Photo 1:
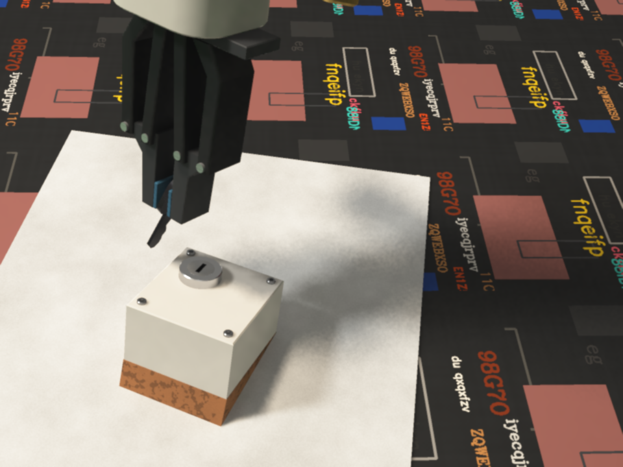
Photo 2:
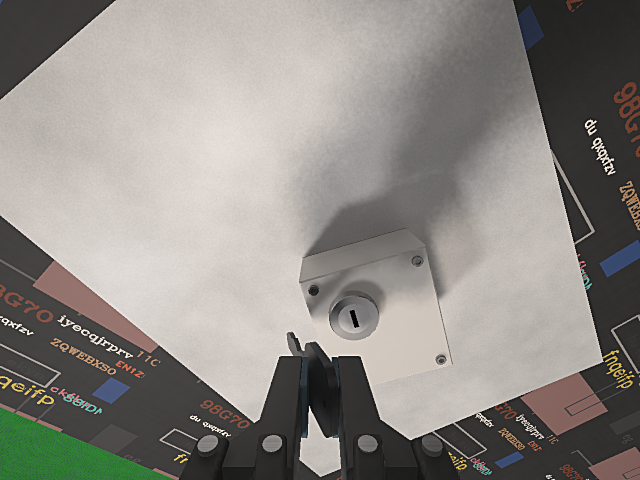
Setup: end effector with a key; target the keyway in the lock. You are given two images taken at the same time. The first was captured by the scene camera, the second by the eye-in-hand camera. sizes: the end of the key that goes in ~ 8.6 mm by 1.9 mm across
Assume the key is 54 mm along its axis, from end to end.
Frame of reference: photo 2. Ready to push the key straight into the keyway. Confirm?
No. Tilt the key's rear end 20.0° left and 6.7° away from the camera, pivoting on its tip. Twist it 16.9° counterclockwise, as seen from its rear end. Shift the key 30 mm right and 7 mm towards the camera. Then push it straight in.
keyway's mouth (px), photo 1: (200, 268)
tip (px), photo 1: (151, 246)
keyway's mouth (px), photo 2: (354, 318)
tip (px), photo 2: (288, 335)
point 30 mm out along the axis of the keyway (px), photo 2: (362, 359)
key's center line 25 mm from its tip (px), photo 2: (305, 362)
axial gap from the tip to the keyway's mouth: 2 mm
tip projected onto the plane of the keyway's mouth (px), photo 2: (289, 334)
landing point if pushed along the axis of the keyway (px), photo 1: (151, 248)
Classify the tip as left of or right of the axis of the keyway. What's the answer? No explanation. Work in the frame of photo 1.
left
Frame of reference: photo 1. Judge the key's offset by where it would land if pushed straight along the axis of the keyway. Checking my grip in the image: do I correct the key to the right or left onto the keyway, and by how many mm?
Right, 27 mm
